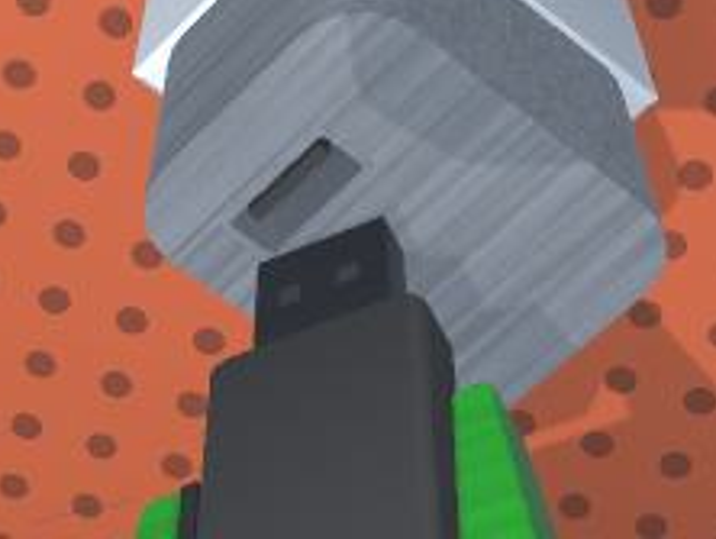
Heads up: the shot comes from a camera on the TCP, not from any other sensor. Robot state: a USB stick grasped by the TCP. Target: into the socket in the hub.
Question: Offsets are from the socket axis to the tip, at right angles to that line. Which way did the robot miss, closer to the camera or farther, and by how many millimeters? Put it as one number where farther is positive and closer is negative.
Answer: +2.5 mm
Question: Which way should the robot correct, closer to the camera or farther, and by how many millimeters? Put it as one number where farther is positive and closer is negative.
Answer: -2.5 mm
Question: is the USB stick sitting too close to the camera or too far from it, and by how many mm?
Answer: too far from the camera, 2.5 mm
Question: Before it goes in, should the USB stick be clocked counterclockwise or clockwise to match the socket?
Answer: counterclockwise
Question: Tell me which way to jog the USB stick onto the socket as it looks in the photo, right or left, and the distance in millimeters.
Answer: Left, 3.0 millimeters
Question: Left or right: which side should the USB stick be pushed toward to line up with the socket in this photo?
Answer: left
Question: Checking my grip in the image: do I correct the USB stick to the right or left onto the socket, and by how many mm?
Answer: Left, 3.0 mm
